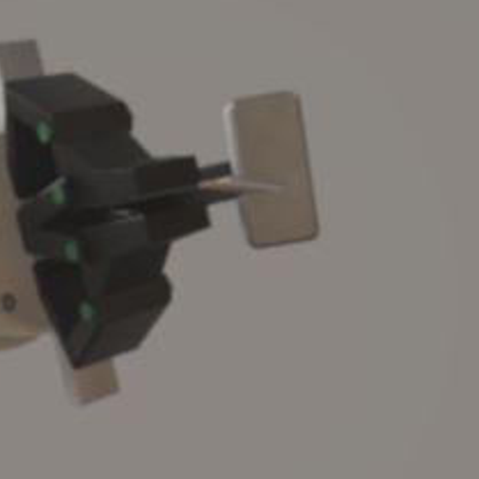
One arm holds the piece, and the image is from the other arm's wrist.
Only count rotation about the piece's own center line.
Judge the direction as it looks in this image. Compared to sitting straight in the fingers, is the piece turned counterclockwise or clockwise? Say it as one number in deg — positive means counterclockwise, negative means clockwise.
-15
